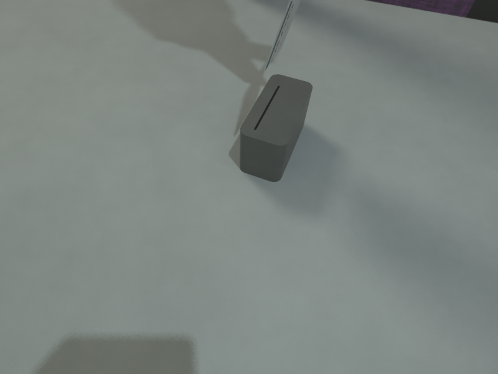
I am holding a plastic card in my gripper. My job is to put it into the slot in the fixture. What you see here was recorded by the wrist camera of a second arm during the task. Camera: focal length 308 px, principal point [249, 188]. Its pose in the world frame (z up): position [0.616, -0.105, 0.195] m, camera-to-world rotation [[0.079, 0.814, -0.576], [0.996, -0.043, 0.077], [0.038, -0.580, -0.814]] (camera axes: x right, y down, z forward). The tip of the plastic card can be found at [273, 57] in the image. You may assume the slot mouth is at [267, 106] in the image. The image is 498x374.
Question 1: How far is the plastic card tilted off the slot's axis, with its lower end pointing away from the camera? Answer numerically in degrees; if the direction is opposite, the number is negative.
-12.6
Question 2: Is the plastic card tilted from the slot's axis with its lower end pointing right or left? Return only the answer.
Left
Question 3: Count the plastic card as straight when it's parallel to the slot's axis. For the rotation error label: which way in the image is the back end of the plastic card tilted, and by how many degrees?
Right, 15.4°
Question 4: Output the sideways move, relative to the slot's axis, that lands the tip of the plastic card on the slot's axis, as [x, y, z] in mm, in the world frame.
[1.6, -0.7, 0.0]
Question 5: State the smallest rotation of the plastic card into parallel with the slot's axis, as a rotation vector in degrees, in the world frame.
[17, 9, 0]
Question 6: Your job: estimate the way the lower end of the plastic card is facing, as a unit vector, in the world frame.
[0.16, -0.30, -0.94]
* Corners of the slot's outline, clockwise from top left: [277, 86], [279, 86], [256, 129], [254, 128]
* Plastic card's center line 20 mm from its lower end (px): [285, 26]
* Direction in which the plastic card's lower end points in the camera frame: [-0.32, 0.69, 0.65]
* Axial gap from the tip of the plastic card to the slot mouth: 38.6 mm
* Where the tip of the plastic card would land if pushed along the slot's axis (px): [268, 104]
